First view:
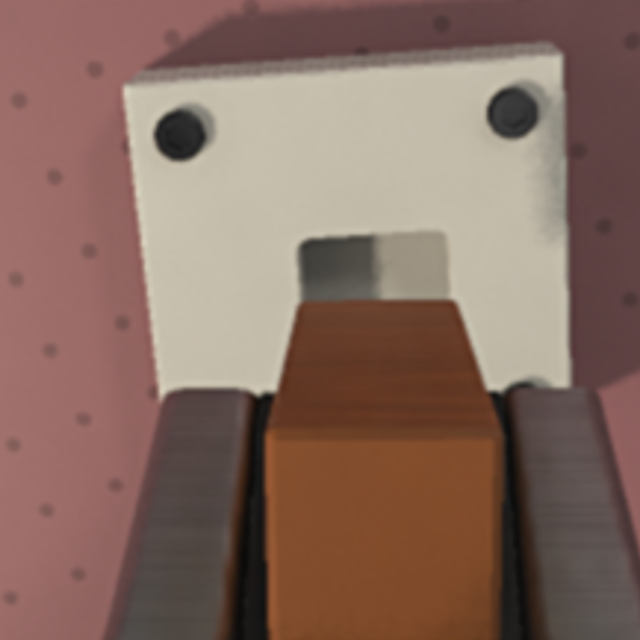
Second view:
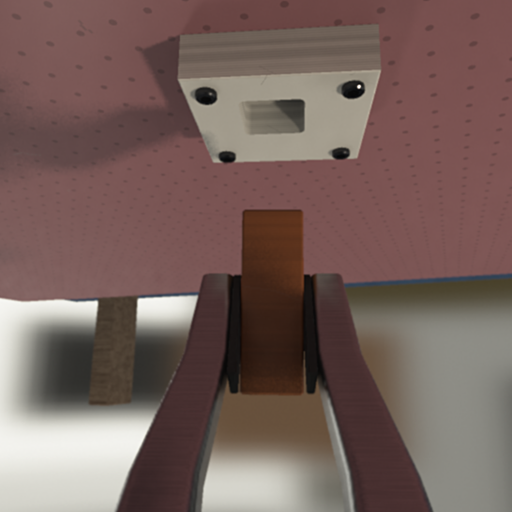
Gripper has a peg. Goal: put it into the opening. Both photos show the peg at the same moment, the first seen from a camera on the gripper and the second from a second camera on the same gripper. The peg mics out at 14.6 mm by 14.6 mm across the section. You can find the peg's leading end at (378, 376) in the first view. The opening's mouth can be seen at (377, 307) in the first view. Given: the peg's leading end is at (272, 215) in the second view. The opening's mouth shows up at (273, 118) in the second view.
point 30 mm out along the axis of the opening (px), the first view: (378, 403)
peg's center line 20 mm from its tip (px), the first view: (380, 438)
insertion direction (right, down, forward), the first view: [0.02, -0.32, 0.95]
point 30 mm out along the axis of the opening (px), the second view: (272, 227)
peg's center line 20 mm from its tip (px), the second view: (272, 295)
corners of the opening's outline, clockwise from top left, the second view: (237, 101), (305, 98), (304, 132), (245, 134)
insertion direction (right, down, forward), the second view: [0.01, -0.98, 0.22]
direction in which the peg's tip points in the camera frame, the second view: [0.01, -0.99, 0.13]
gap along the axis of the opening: 26.4 mm
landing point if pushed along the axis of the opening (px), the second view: (273, 120)
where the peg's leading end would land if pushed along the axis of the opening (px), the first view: (376, 296)
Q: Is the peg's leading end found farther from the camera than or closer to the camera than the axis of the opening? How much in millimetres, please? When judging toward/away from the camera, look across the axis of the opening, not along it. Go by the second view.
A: 1.3 mm farther
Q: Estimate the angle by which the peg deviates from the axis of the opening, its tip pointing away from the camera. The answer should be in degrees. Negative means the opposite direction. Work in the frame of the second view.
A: -6
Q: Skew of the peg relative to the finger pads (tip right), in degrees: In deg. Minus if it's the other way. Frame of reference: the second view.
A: 1
